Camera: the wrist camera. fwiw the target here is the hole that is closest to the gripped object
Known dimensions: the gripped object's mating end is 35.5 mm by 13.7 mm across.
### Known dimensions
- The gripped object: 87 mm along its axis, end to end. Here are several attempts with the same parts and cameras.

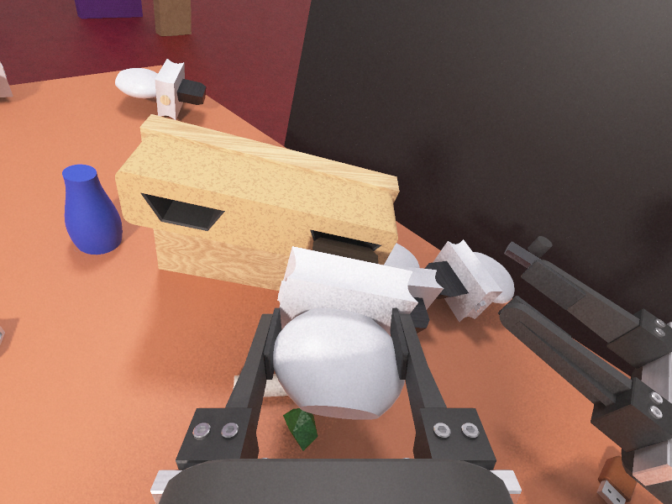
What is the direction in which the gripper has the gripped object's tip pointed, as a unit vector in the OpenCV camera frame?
[0.02, -0.72, 0.70]

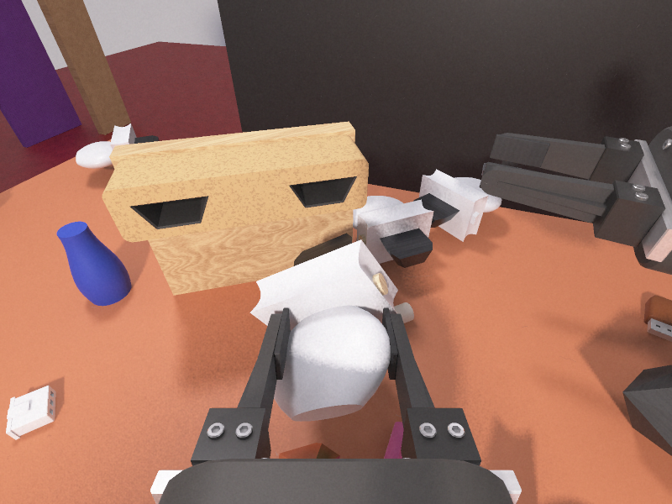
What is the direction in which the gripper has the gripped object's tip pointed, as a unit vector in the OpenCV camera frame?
[0.00, -0.73, 0.69]

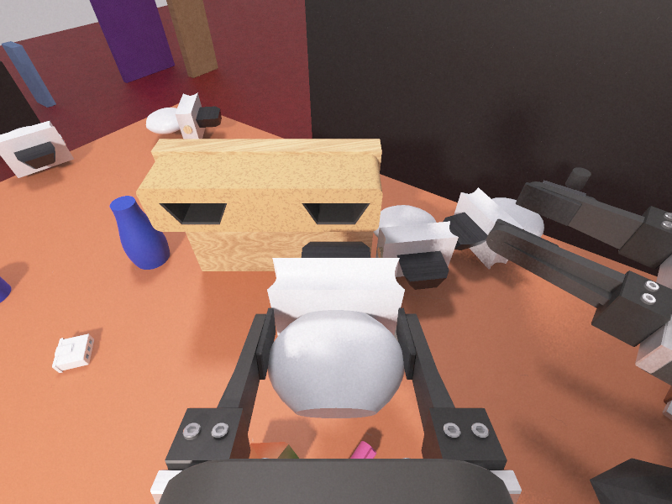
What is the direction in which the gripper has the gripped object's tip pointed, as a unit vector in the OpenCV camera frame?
[0.00, -0.73, 0.69]

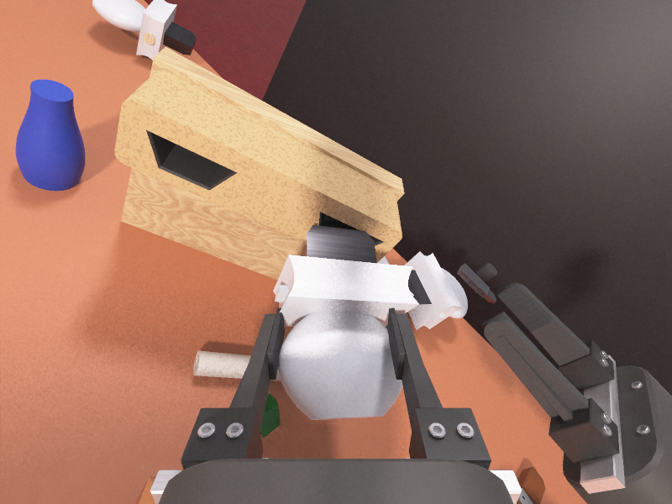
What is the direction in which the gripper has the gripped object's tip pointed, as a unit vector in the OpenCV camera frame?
[-0.05, -0.89, 0.46]

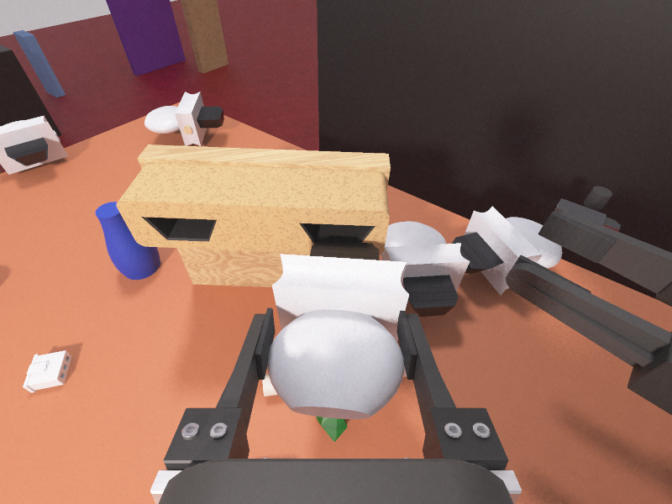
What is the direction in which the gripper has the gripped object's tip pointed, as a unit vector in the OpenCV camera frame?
[0.09, -0.72, 0.68]

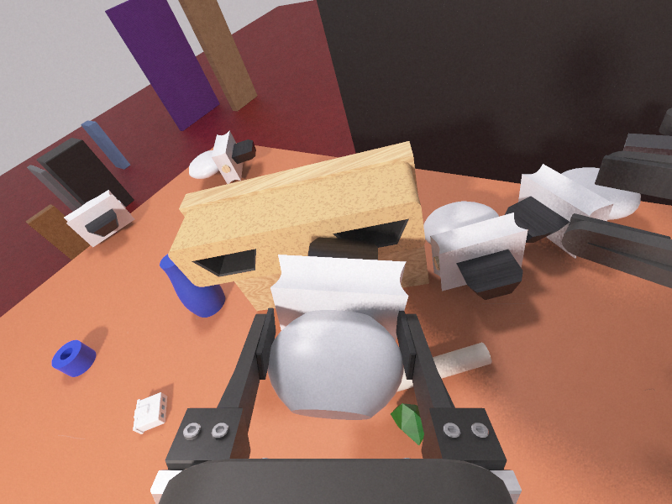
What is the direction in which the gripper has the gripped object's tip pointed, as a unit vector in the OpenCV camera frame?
[0.07, -0.76, 0.64]
